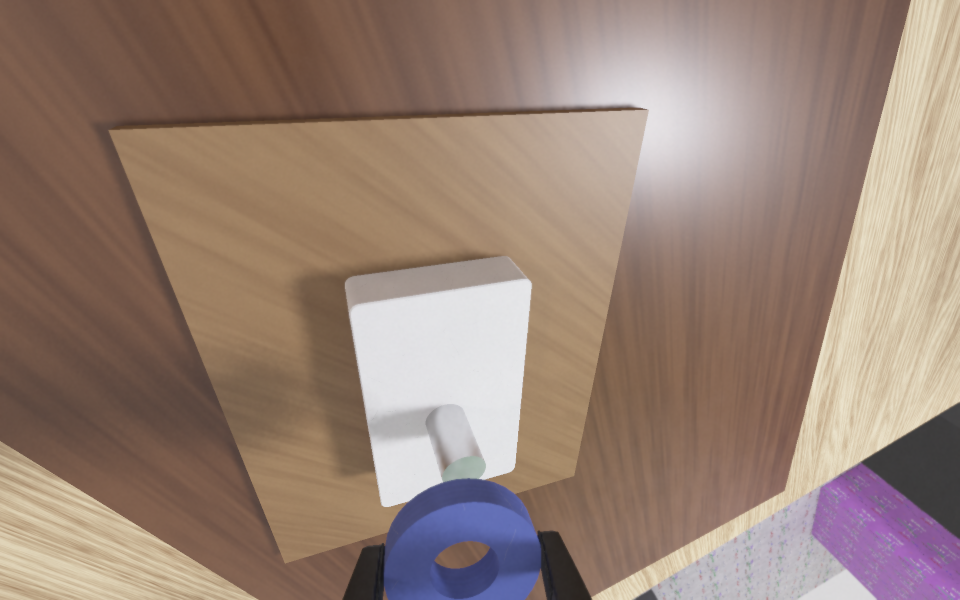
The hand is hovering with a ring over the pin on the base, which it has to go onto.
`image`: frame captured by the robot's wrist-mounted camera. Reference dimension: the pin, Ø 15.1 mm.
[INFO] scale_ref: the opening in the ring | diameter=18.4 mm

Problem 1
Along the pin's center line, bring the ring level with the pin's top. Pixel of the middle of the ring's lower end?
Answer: (441, 479)
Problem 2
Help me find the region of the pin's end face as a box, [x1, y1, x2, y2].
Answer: [442, 456, 485, 488]
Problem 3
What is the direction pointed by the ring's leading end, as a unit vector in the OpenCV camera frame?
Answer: [-0.17, -0.25, 0.95]
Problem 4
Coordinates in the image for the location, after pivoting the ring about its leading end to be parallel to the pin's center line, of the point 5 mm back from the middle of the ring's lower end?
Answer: (465, 559)
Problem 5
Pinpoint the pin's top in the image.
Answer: (464, 472)
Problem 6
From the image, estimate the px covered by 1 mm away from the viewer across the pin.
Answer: 1.9
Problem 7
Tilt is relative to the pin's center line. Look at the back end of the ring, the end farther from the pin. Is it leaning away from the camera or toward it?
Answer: Toward it
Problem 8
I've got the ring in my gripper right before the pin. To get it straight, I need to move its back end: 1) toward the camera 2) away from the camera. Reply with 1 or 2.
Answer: 2
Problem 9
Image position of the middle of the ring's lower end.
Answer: (460, 541)
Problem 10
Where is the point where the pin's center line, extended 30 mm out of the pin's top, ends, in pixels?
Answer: (496, 562)
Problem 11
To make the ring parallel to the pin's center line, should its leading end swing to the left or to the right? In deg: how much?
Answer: Left, 5°
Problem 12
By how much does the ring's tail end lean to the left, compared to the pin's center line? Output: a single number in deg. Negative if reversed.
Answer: 5
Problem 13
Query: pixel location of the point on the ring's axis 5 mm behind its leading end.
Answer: (462, 555)
